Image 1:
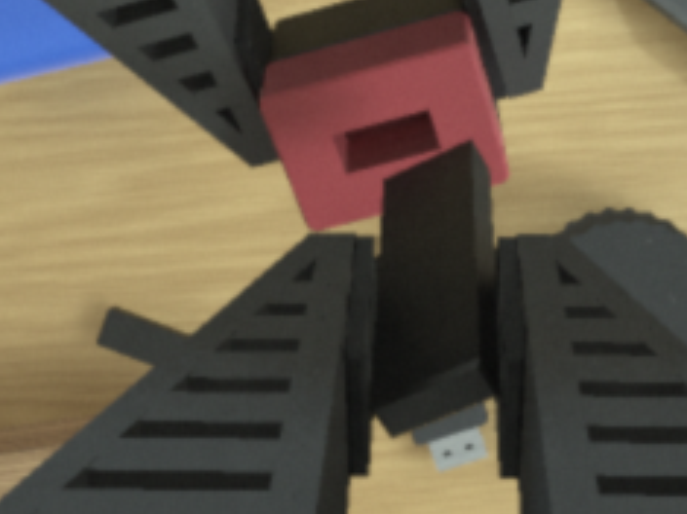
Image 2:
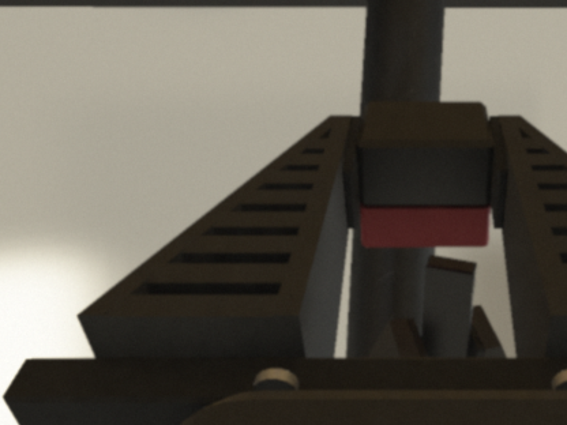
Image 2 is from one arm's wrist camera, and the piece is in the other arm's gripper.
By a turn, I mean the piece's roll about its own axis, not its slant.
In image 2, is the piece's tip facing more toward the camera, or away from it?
toward
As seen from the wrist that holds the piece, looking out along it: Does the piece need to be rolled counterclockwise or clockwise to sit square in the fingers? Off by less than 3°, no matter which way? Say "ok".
clockwise
